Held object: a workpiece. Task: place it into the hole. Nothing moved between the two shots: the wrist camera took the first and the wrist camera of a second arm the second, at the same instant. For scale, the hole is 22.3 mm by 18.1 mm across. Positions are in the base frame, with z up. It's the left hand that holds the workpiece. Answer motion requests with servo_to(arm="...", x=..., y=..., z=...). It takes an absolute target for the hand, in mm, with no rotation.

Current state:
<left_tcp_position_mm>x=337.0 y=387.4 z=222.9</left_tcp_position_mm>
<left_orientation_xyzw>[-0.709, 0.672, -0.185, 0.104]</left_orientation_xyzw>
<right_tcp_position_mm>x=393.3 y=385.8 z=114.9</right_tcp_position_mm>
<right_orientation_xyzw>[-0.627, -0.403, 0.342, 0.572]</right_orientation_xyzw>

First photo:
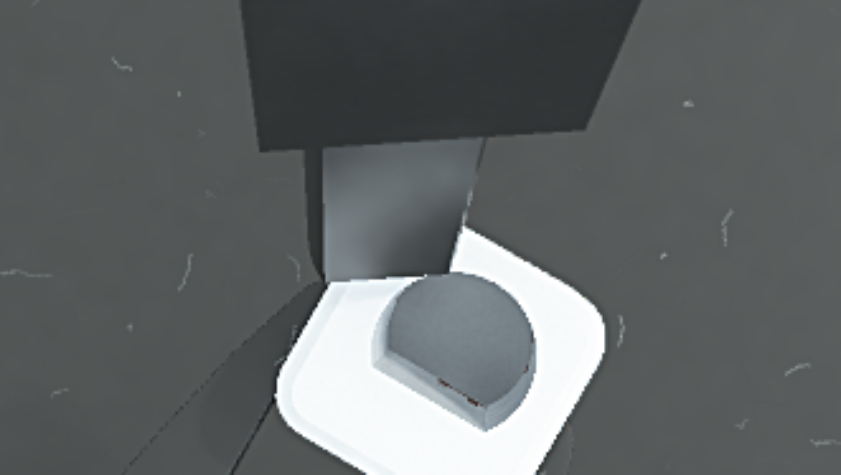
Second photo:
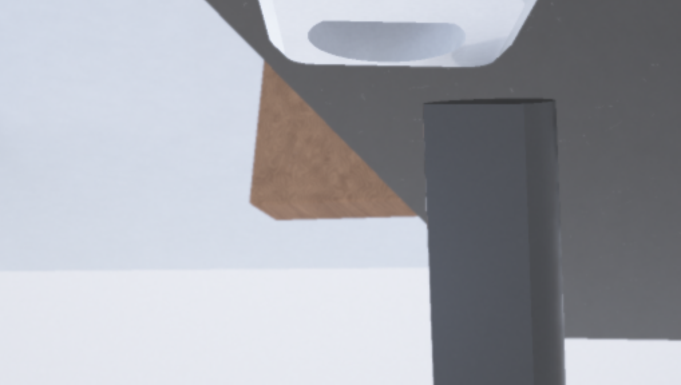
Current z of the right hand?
114.9
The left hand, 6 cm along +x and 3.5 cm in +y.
servo_to(arm="left", x=397.0, y=422.4, z=222.9)
